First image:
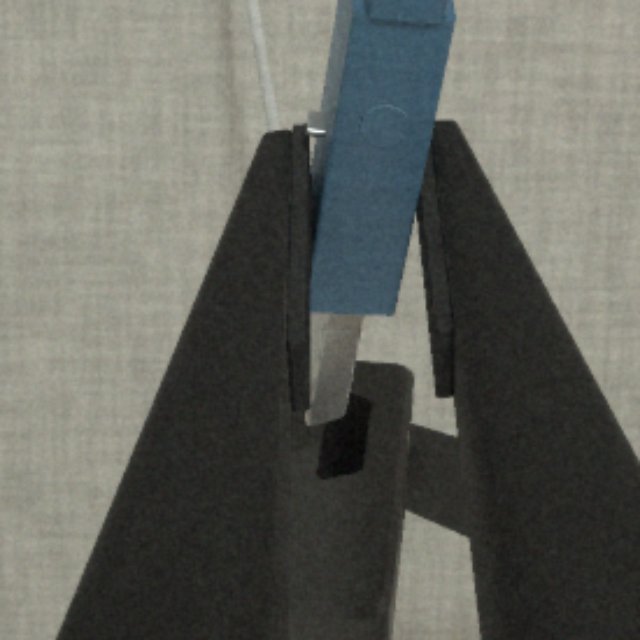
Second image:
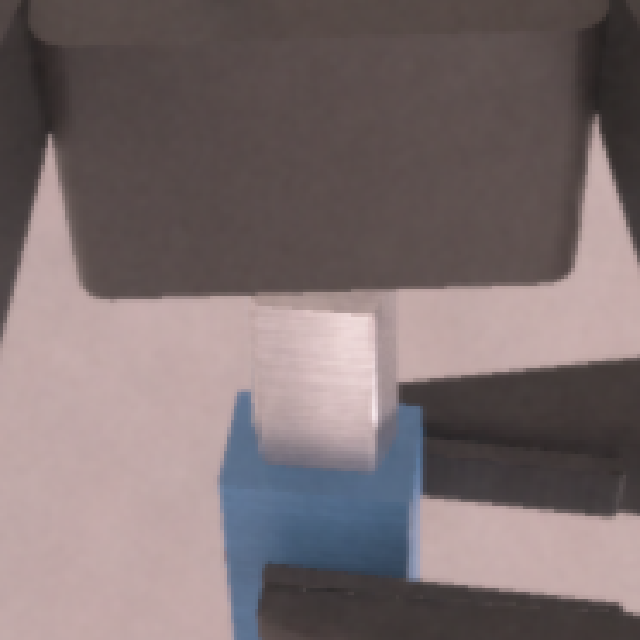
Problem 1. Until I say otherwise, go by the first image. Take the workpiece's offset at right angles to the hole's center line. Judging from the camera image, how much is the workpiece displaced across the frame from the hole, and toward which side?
2.5 mm toward the left

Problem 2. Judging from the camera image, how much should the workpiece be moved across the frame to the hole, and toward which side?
2.5 mm toward the right

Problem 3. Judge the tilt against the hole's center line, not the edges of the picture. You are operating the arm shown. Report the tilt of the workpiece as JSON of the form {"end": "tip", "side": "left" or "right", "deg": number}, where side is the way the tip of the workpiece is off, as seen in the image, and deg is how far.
{"end": "tip", "side": "left", "deg": 6}

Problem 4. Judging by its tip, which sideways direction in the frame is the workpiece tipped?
Left

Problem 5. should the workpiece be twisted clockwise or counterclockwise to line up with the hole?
clockwise

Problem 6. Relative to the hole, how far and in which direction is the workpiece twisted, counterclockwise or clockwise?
It's twisted 9° counterclockwise.

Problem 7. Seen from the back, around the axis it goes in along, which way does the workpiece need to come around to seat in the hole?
Clockwise

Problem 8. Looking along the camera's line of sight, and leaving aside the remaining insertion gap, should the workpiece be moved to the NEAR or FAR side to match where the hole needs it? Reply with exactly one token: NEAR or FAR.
FAR

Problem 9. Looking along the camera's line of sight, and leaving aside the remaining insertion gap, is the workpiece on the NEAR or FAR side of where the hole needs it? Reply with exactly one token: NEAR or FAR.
NEAR

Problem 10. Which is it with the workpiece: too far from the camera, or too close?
Too close to the camera, 3.8 mm.
